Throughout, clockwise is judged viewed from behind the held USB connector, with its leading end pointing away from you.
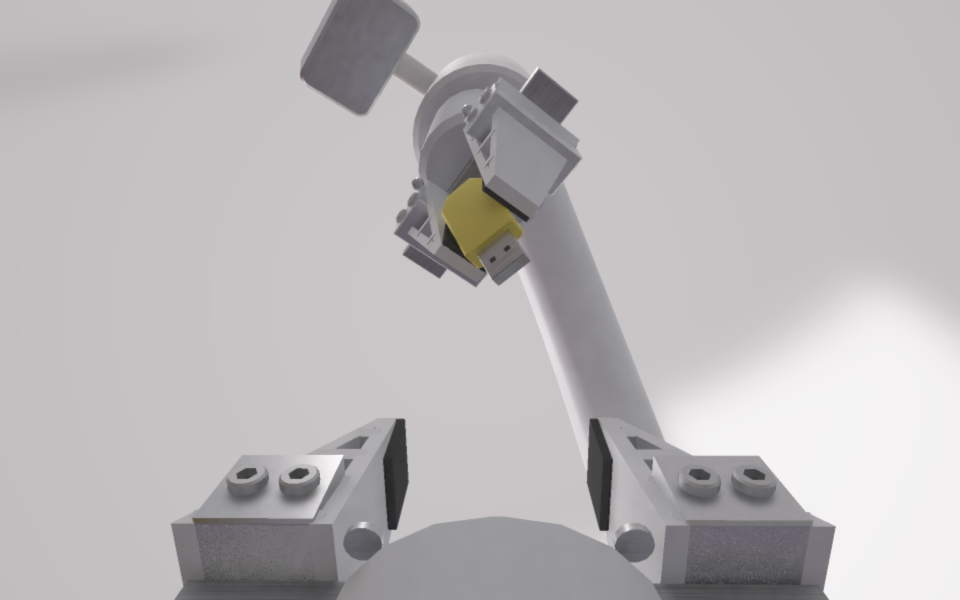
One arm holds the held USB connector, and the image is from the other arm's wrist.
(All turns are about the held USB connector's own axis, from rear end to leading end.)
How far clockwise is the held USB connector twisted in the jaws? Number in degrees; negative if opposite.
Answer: -17
